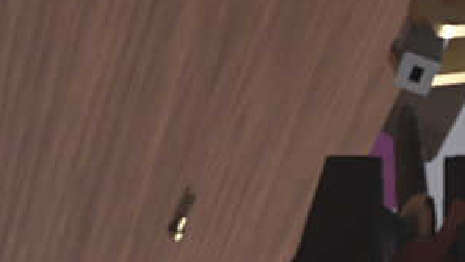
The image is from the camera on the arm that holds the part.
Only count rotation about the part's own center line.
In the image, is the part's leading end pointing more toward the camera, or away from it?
Away
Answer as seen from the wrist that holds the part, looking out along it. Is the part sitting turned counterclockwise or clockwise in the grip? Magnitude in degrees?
Clockwise, 26.1°
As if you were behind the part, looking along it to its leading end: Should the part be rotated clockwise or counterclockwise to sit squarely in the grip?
Counterclockwise
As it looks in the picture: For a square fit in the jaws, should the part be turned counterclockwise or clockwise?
Counterclockwise
